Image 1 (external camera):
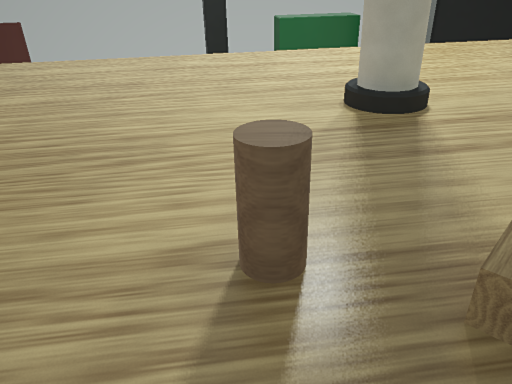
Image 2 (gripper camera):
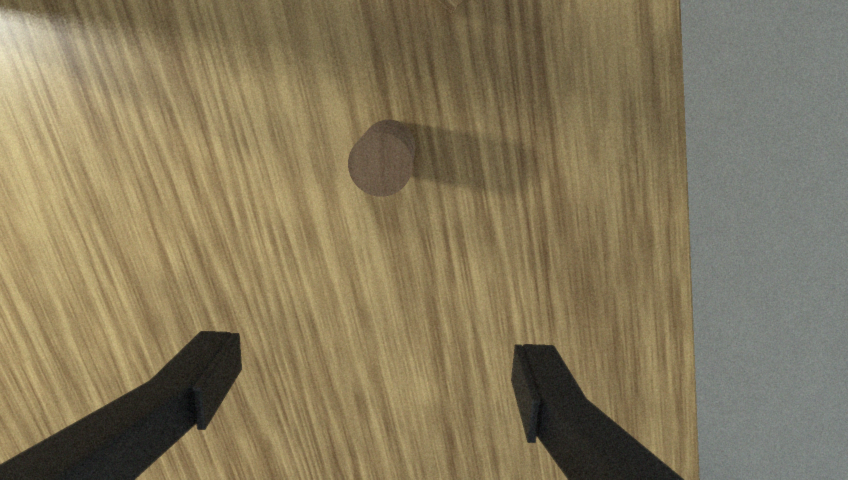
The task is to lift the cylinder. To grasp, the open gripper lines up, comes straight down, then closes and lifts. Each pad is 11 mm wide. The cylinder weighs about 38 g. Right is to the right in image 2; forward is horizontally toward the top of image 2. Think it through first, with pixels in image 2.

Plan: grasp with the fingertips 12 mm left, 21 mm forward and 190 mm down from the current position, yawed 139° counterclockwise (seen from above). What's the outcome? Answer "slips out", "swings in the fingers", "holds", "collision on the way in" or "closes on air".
Open fingertips: [337, 114] and [427, 198]
Their height above the table: 40 mm
Way in: clear.
The fingers overlap it by 30 mm from their tips.
Width at the pads: 33 mm
Once gripped, the pads press on it head-on.
Weight: about 38 g
Center of mass: [385, 154], 1 mm horizontally from the middle of where it's gripped
The pads can hold that.
Answer: holds
